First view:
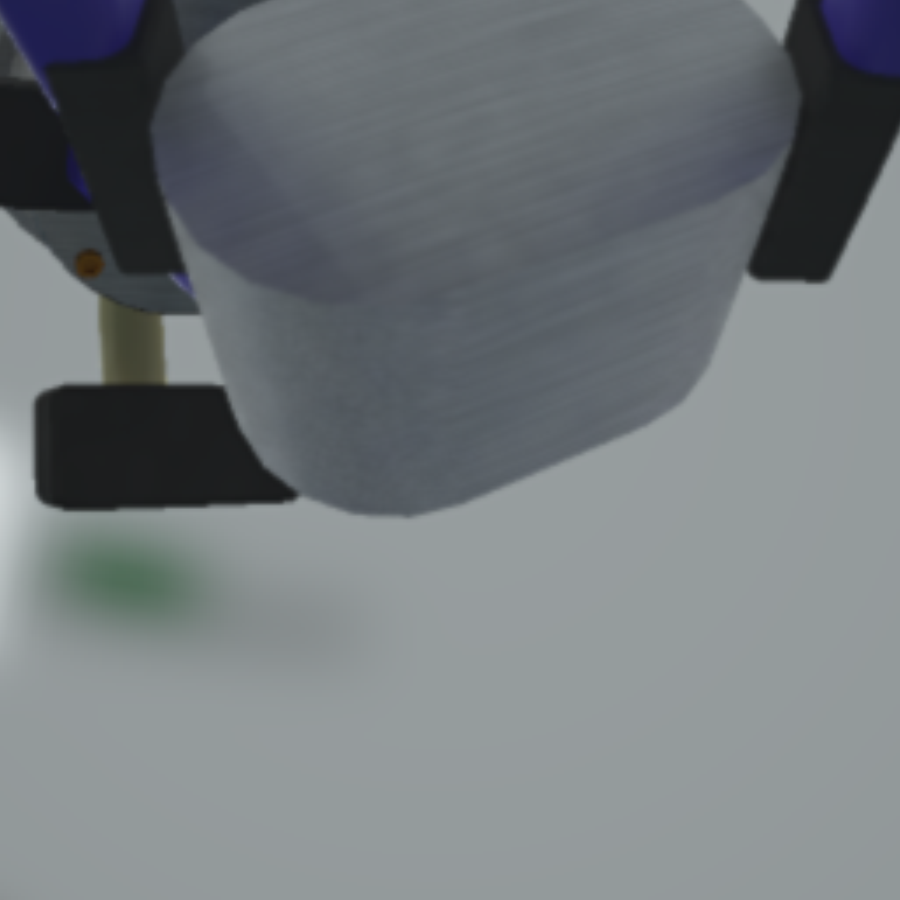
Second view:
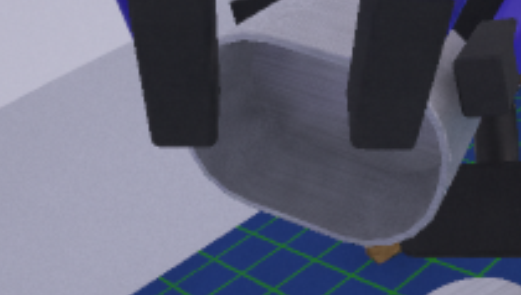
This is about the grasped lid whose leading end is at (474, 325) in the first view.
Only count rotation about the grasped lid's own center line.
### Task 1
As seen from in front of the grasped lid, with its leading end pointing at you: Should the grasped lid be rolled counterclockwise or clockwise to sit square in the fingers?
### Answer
Counterclockwise
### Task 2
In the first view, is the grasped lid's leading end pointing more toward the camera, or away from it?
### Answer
Away
